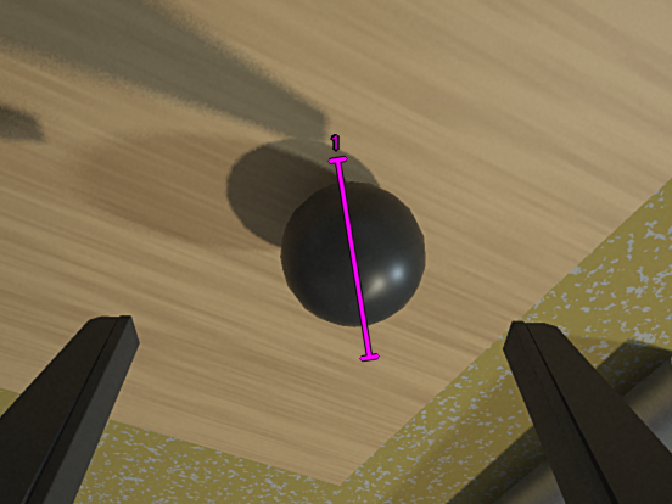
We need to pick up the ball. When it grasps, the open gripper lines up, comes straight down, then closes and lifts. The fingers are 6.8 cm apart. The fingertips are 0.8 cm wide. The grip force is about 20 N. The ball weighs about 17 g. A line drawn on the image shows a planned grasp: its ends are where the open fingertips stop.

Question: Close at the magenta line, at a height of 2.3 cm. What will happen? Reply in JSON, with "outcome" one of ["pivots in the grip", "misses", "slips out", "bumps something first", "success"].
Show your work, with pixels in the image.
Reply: Open fingertips: (337, 159) and (369, 357)
Way in: clear.
The fingers overlap it by 1.5 cm from their tips.
Width at the pads: 3.6 cm
Once gripped, the pads press on it about 10° from head-on.
Weight: about 17 g
Center of mass: (351, 253), 0.0 cm horizontally from the middle of where it's gripped
The pads can hold that.
Answer: {"outcome": "success"}
